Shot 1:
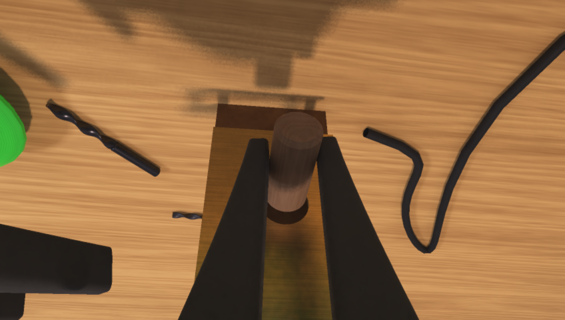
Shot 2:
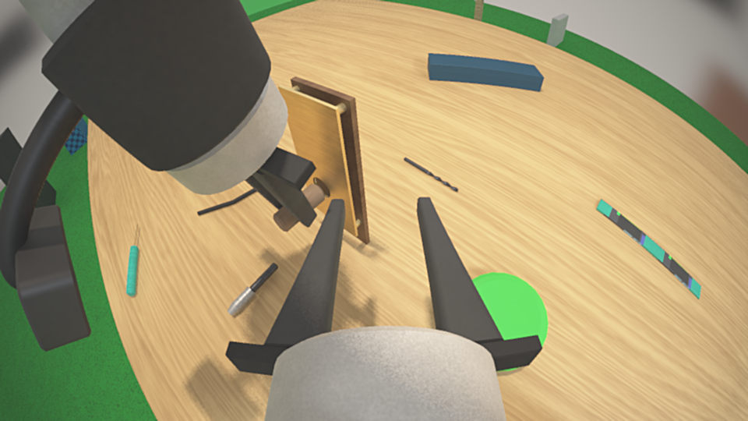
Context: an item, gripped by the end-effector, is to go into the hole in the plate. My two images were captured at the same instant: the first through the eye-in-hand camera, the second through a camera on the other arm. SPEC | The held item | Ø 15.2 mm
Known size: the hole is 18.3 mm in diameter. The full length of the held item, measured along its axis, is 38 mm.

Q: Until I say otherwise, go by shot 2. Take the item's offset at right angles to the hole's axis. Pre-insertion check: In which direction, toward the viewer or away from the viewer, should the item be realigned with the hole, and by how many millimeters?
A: Toward the viewer, 0.8 mm
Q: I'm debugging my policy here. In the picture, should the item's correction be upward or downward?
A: Upward
